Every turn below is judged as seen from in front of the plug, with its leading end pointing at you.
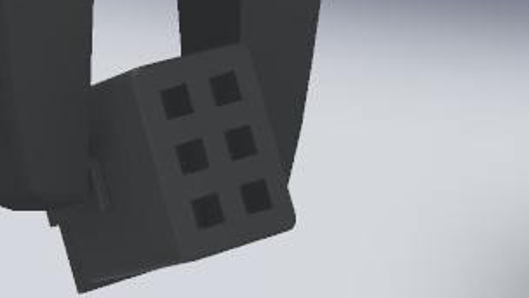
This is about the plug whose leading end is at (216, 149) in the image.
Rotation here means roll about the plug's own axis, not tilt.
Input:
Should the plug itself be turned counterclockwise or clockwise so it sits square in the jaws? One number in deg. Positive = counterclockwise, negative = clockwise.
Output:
-16

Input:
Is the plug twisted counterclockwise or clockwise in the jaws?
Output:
Counterclockwise
